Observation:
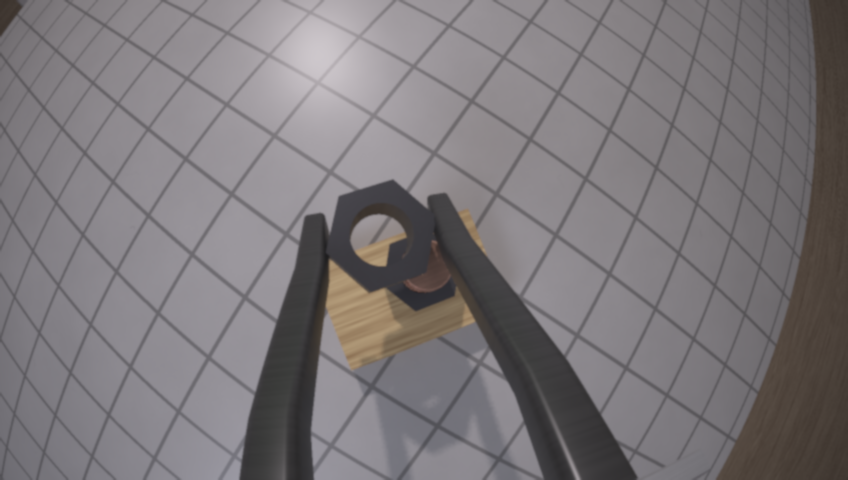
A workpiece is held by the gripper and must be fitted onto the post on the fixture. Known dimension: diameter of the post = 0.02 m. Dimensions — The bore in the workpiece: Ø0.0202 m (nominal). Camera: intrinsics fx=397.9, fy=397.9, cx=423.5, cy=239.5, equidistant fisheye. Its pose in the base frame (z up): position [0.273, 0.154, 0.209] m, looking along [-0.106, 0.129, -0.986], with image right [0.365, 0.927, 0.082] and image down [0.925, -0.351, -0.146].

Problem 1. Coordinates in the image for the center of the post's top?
[427, 265]
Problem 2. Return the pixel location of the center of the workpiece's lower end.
[378, 242]
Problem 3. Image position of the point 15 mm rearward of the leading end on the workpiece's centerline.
[381, 235]
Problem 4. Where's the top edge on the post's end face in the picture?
[427, 241]
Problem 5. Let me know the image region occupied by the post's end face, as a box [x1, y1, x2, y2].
[403, 241, 451, 289]
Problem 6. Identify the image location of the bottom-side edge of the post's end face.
[427, 289]
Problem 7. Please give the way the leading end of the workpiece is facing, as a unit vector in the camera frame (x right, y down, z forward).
[-0.17, 0.16, 0.97]
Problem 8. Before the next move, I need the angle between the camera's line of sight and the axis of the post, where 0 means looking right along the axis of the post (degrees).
7.1°
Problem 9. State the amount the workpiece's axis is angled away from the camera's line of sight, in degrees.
9.5°
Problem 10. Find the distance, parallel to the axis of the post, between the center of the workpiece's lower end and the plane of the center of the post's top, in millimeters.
Can't tell exactly from nearly end-on: about 0 to 15 mm. A side view would settle it.
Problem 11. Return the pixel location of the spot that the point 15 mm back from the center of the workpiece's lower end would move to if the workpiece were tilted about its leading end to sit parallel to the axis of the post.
[377, 235]
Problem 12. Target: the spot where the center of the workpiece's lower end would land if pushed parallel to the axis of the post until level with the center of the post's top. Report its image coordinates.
[379, 245]
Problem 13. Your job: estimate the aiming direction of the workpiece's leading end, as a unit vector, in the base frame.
[-0.02, -0.09, -1.00]
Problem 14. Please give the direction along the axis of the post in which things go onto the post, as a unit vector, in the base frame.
[0.00, 0.00, -1.00]
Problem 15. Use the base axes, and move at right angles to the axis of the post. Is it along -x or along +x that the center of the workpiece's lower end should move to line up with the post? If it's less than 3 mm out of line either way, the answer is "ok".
+x
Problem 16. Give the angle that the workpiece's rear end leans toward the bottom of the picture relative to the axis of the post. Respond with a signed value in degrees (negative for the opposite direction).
-1.0
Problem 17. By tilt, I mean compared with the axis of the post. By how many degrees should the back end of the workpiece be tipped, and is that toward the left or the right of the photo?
4.9°, toward the left.
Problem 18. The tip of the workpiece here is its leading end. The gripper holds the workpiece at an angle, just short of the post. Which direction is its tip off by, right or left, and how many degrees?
Left, 4.9 degrees
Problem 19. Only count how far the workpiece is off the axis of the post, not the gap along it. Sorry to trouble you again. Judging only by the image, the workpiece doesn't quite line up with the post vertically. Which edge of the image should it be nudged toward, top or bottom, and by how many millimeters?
Bottom, 7 mm
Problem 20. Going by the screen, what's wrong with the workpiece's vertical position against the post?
It's high
